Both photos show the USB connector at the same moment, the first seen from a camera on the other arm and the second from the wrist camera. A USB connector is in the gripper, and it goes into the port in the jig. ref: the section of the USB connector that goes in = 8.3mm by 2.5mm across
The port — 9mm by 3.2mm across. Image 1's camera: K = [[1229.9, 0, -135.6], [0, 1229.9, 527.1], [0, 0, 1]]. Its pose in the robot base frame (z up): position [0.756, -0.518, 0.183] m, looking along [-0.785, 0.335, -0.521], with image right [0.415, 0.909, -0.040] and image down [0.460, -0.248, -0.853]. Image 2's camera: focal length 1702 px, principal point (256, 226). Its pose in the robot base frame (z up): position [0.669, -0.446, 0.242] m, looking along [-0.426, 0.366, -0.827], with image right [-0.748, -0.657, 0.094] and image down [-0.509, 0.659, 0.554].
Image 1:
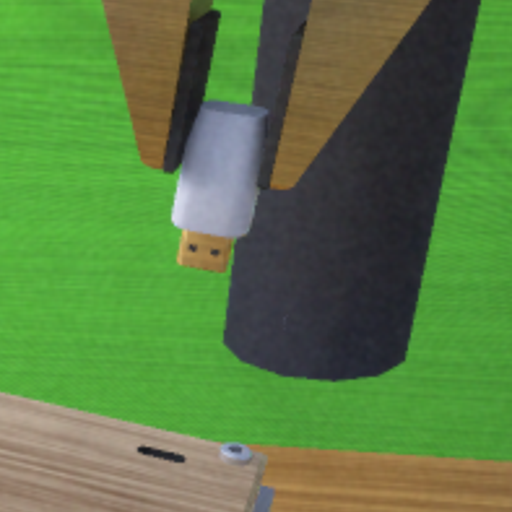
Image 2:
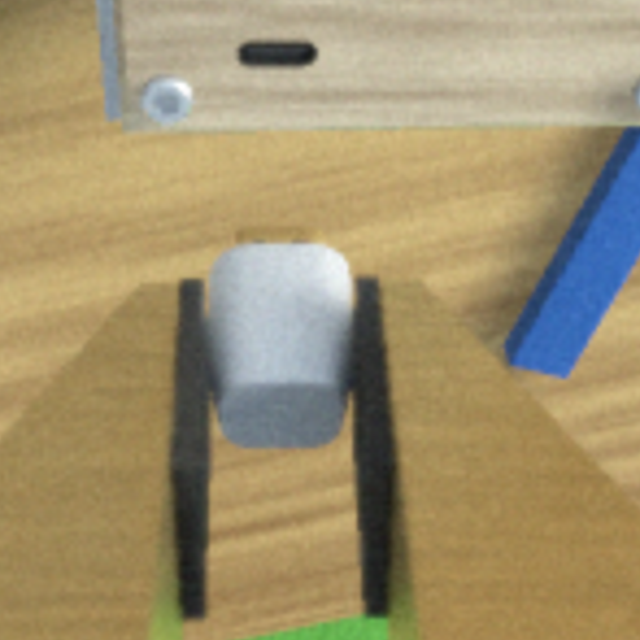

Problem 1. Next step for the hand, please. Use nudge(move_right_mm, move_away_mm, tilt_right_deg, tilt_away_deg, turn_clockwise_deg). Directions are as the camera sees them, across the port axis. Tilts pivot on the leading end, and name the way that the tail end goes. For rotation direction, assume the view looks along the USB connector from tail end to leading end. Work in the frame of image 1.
nudge(0.0, 0.1, 0, 0, 0)
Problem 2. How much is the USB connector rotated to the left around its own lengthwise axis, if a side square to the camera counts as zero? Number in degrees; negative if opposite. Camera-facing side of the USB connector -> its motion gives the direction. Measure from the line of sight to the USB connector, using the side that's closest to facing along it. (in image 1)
6
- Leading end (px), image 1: (201, 267)
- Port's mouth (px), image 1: (161, 454)
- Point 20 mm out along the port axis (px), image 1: (182, 354)
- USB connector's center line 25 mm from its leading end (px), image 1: (233, 113)
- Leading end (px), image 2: (279, 236)
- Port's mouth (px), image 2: (277, 54)
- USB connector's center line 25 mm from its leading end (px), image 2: (280, 410)
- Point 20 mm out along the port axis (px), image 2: (278, 148)
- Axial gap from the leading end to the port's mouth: 36 mm
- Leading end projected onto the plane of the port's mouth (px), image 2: (277, 53)
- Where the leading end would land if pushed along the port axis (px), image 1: (161, 454)
